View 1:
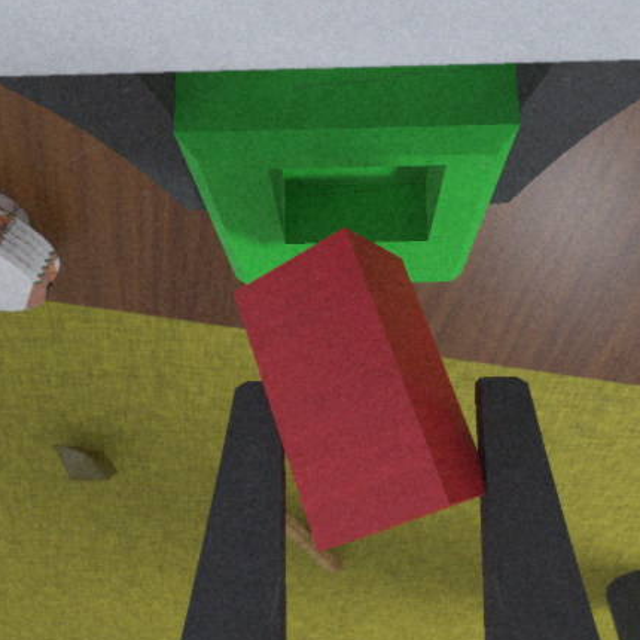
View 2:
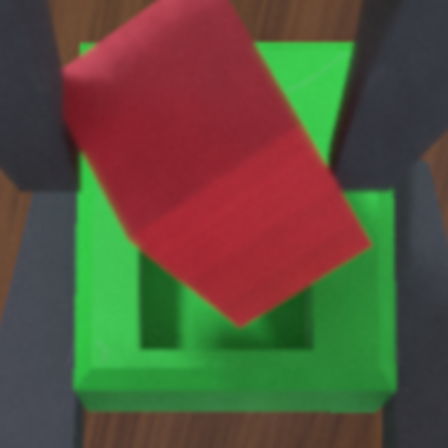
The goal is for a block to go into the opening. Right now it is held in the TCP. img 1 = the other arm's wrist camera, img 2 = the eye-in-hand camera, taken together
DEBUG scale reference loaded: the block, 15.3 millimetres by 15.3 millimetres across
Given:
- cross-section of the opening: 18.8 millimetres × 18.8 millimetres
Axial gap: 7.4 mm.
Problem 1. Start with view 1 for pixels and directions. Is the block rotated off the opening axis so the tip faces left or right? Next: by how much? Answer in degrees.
left, 18°

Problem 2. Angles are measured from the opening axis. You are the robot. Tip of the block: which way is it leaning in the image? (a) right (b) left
b

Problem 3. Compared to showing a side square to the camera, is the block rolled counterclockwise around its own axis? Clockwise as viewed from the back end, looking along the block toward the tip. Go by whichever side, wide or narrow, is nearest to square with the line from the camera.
yes

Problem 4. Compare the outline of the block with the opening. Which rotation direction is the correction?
Clockwise

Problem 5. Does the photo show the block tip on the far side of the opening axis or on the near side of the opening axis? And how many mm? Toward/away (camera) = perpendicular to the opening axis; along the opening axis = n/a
far side, 2 mm

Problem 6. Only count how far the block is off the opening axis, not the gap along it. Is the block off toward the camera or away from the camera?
away from the camera

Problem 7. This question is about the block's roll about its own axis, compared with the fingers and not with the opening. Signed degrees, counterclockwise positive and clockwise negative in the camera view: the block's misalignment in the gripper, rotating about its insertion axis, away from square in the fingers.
28°

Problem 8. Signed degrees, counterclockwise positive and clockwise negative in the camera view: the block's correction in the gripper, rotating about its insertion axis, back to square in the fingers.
-28°

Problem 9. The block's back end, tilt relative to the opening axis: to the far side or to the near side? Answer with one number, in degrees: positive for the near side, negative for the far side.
1
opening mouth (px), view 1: (356, 209)
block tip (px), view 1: (321, 274)
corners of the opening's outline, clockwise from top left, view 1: (268, 169), (446, 165), (428, 241), (285, 244)
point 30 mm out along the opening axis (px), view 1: (362, 463)
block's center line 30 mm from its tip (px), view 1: (409, 518)
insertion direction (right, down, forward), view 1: [-0.01, -0.97, 0.23]
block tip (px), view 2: (269, 225)
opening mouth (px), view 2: (225, 264)
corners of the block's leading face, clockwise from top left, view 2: (173, 206), (299, 122), (372, 245), (240, 328)
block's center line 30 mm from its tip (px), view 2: (168, 102)
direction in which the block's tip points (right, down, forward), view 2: [0.33, 0.09, 0.94]
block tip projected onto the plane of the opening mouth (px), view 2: (265, 248)
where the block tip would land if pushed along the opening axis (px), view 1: (320, 216)
